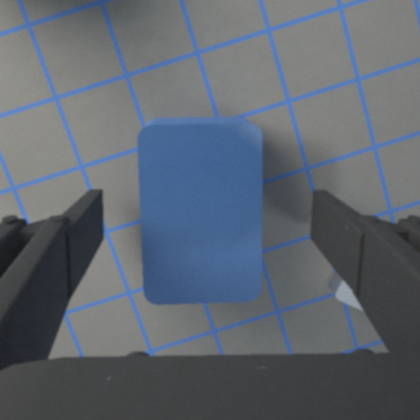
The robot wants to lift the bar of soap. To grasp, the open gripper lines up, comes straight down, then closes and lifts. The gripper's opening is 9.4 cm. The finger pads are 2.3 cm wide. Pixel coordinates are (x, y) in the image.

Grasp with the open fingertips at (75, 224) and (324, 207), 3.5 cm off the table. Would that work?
No
